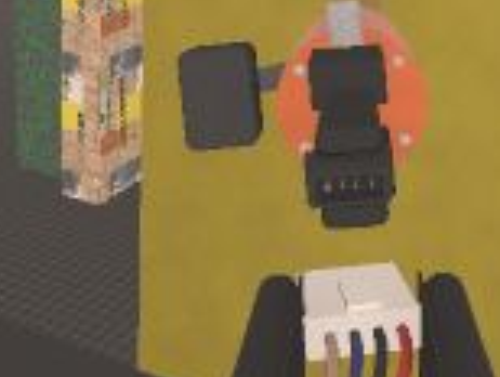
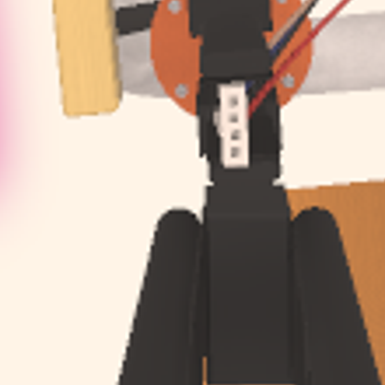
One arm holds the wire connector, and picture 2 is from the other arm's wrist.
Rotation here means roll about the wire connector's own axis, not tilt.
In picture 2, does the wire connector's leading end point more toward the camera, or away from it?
toward
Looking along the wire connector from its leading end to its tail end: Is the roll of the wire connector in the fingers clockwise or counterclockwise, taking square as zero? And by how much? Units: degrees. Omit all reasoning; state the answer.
clockwise, 2°
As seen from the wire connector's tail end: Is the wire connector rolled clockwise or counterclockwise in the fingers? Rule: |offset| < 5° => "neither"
neither
